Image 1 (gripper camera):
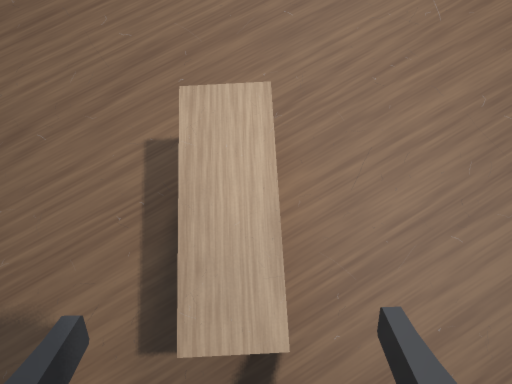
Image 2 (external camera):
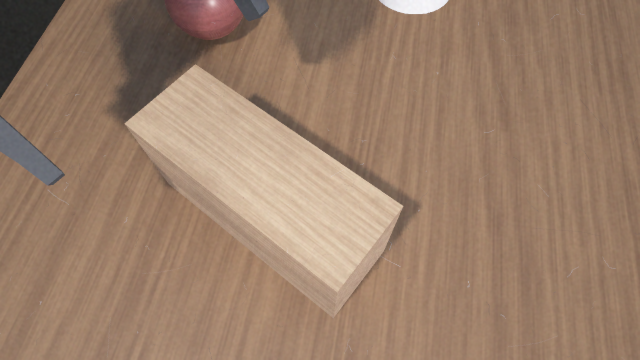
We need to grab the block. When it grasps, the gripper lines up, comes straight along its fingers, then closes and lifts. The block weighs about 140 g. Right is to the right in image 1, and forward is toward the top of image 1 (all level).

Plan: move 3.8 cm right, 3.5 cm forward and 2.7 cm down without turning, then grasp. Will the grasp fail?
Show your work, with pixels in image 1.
Open fingertips: (216, 233) and (442, 227)
Their height above the table: 3.9 cm
Way in: a finger hits the block at (198, 278).
Answer: Yes

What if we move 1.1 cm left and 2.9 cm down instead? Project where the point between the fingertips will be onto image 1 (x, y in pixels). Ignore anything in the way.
(210, 318)

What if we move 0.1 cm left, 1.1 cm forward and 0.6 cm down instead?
(230, 288)

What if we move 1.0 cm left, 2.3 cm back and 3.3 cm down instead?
(210, 380)

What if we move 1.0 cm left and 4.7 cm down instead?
(217, 316)

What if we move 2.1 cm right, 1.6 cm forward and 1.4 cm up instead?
(300, 270)

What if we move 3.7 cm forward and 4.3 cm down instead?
(240, 232)

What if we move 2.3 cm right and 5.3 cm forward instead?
(297, 167)
